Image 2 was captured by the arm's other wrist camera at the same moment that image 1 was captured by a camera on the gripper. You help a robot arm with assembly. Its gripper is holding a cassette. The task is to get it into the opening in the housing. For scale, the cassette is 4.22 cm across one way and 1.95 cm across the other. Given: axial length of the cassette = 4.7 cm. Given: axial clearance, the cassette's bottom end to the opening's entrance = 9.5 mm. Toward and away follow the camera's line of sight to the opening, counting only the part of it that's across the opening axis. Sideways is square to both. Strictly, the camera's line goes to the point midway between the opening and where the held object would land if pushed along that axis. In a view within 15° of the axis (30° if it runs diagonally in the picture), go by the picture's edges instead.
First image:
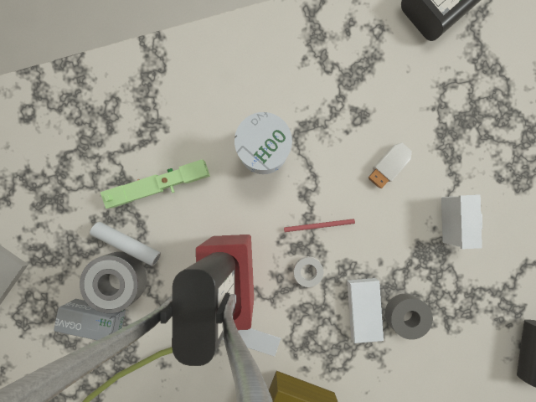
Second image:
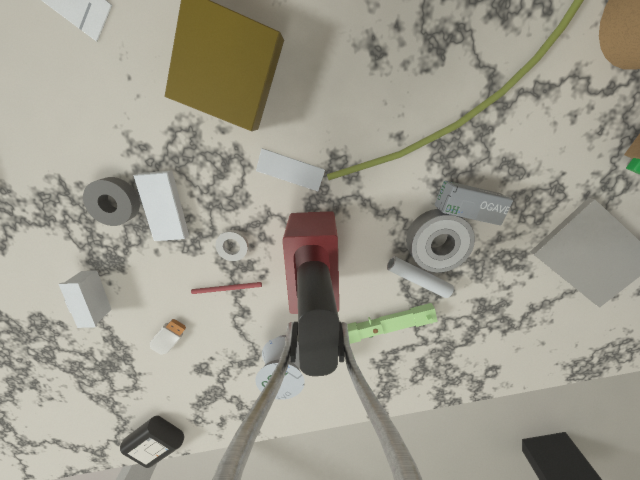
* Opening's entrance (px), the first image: x=223, y=288
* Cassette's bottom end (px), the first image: x=219, y=286
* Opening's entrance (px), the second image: x=312, y=277
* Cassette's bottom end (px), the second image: x=313, y=290
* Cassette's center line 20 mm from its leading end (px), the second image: x=315, y=310
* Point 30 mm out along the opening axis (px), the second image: x=311, y=303
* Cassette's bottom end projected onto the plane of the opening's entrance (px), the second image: x=313, y=283
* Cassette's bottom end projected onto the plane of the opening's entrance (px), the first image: x=222, y=281

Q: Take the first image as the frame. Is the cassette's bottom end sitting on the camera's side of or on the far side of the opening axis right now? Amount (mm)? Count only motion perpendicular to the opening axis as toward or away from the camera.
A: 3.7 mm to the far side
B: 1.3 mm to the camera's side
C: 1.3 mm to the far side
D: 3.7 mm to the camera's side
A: D

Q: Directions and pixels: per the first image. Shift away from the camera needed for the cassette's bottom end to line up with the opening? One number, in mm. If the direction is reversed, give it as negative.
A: 3.7

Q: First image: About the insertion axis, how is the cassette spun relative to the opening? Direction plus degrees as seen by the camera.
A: CW 3°

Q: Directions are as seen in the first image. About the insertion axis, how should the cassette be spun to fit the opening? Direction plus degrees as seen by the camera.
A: CCW 3°

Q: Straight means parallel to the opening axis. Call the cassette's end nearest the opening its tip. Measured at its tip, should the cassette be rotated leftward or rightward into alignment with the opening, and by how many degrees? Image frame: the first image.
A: Leftward, 5°
